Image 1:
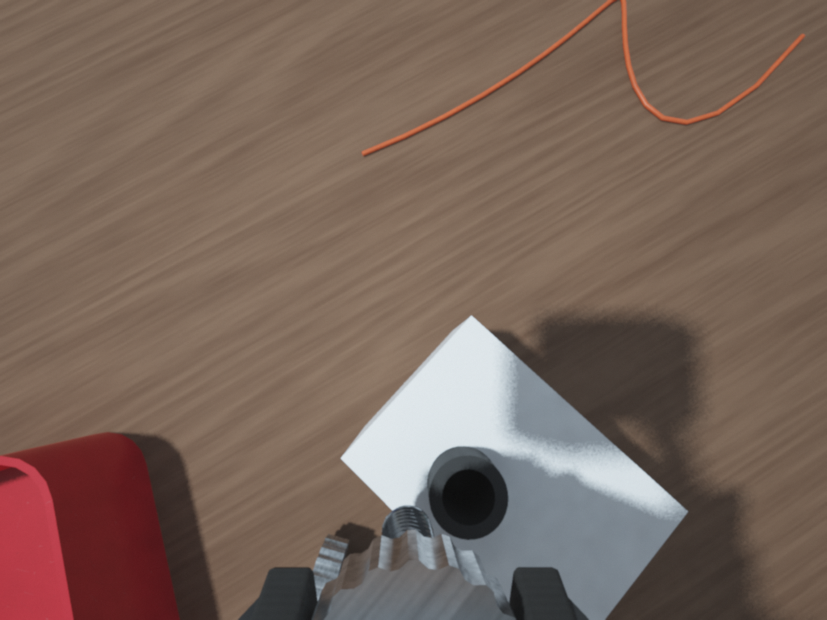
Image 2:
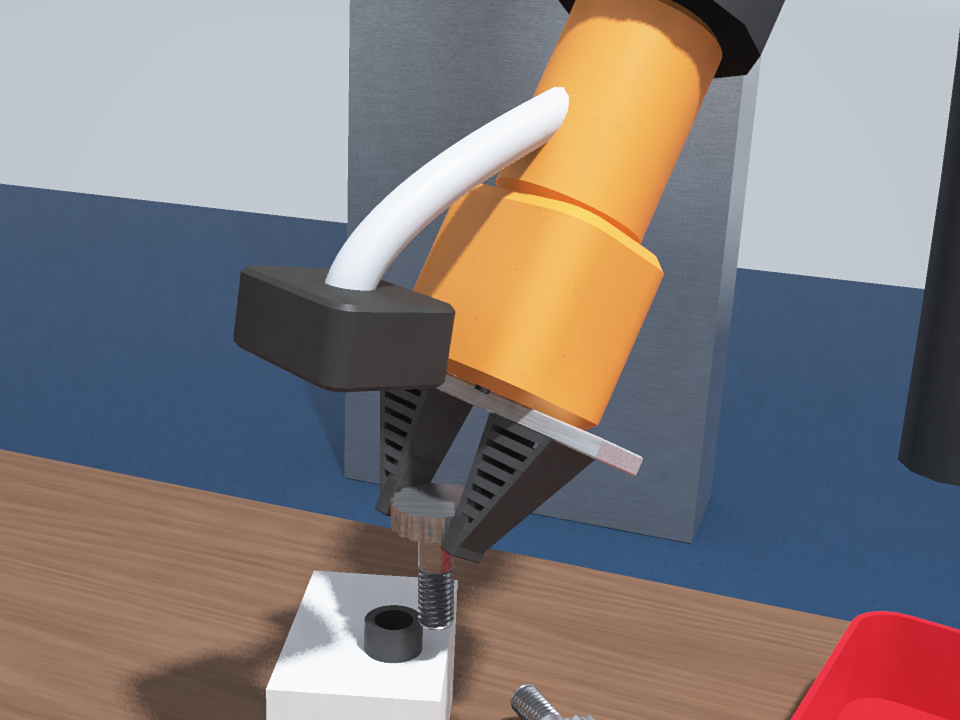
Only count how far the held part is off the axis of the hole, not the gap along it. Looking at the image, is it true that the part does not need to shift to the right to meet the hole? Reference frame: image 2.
Yes
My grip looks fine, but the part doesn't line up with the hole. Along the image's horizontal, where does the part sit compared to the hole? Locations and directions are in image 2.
To the right of it.
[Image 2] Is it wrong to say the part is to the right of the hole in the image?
No
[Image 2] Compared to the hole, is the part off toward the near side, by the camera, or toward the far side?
Toward the near side, 8.3 mm.
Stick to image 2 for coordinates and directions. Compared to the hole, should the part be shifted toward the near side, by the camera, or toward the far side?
Toward the far side, 8.3 mm.
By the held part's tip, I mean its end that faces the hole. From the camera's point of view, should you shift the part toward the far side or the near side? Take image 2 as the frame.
The far side
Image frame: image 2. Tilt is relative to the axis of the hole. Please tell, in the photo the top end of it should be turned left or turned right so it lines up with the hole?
right
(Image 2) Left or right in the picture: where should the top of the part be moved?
Right
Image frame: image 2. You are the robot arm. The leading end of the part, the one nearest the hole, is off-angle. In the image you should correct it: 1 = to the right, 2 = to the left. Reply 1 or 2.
2
